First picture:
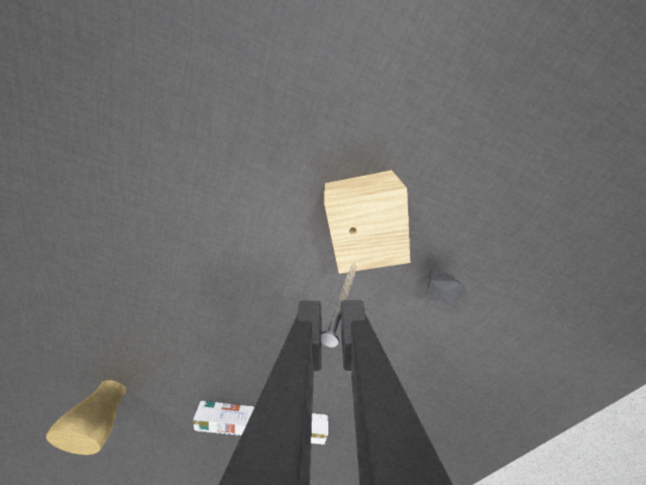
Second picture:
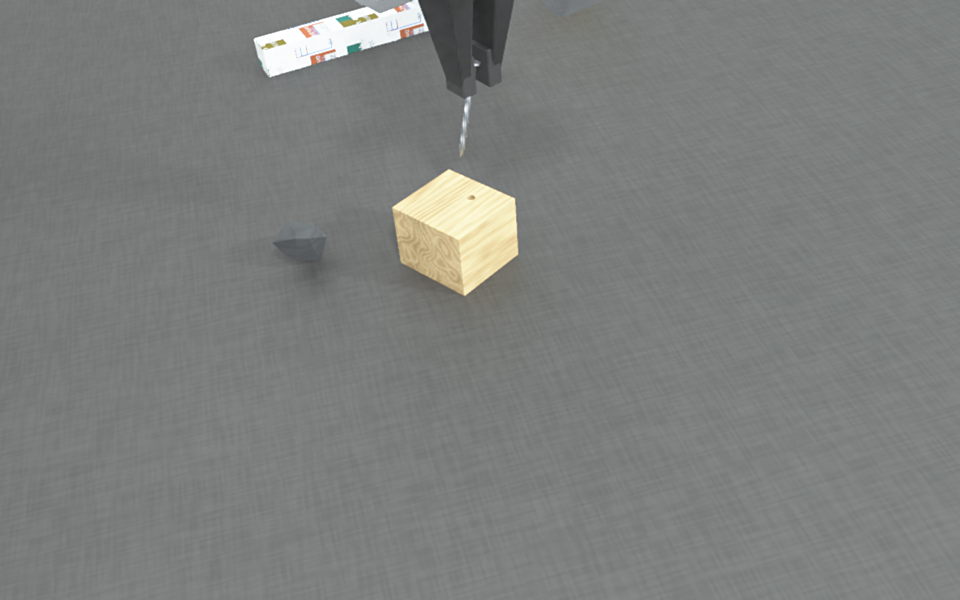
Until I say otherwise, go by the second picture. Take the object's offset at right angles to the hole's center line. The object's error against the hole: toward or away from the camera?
Away

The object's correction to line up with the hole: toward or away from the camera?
Toward

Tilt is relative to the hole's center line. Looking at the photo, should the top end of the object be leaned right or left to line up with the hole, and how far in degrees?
Left, 13°

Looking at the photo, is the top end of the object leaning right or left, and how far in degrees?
Right, 13°

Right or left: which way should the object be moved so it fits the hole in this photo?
right

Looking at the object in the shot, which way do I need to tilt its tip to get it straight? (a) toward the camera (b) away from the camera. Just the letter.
b

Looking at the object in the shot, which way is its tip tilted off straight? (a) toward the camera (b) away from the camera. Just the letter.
a
